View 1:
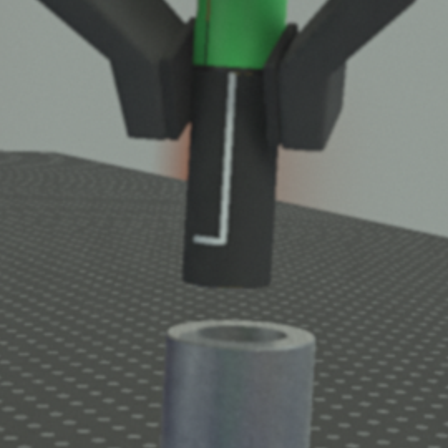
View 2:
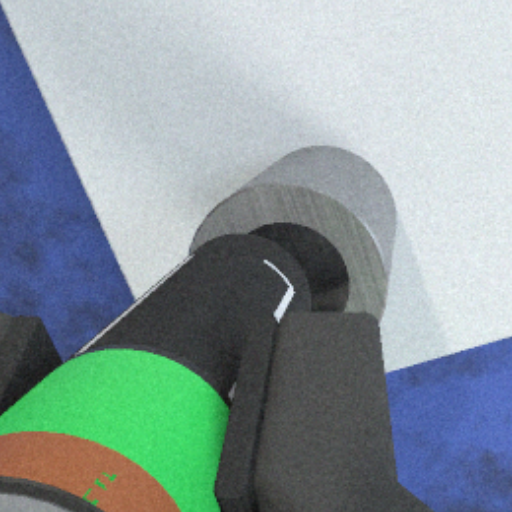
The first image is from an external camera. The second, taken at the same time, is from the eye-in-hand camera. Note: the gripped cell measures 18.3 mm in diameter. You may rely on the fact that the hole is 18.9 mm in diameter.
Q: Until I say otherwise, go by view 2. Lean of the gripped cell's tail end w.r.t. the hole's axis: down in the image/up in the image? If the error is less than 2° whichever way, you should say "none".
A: none
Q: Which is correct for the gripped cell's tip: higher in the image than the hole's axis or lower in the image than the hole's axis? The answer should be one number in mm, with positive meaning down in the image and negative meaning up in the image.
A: -0.9
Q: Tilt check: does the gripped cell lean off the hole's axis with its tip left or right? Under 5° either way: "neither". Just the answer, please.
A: neither
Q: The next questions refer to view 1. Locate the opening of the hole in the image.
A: (241, 333)
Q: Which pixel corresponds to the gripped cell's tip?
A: (226, 283)
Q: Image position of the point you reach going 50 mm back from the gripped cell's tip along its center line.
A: (240, 39)
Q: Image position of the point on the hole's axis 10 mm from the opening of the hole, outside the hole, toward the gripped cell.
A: (244, 285)
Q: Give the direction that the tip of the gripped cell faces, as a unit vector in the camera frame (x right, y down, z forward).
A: [-0.07, 1.00, 0.06]
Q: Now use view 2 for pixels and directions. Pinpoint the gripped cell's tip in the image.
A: (245, 298)
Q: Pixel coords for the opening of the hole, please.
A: (286, 284)
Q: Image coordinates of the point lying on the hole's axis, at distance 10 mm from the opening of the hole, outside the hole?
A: (275, 304)
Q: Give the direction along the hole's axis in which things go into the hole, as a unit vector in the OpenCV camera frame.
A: [0.00, -0.34, 0.94]
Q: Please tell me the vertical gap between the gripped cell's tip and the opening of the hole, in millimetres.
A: 10.0 mm
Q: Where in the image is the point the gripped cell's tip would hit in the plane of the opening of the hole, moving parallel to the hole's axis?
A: (259, 278)
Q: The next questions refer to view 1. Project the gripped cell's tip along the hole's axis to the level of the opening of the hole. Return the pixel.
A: (223, 331)
